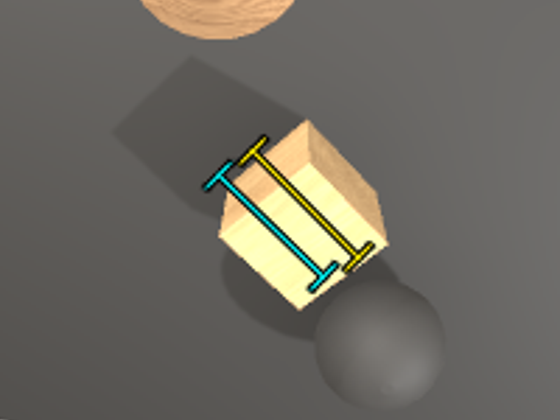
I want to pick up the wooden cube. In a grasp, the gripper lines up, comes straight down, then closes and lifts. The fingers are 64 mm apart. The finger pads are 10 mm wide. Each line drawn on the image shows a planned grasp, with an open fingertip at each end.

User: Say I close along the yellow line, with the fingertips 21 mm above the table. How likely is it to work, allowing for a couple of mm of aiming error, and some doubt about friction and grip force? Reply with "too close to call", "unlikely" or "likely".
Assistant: likely
